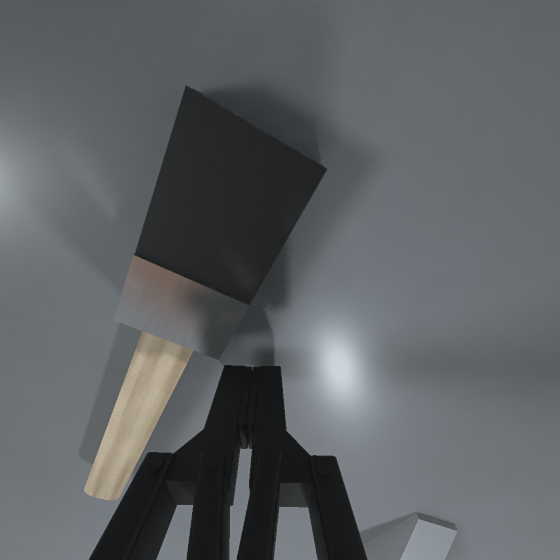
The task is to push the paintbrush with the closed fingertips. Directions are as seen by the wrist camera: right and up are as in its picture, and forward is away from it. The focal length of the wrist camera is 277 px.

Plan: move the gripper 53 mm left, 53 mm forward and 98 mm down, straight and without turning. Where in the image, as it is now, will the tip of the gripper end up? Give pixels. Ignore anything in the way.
[171, 513]

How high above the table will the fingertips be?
8 mm

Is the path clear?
Yes.
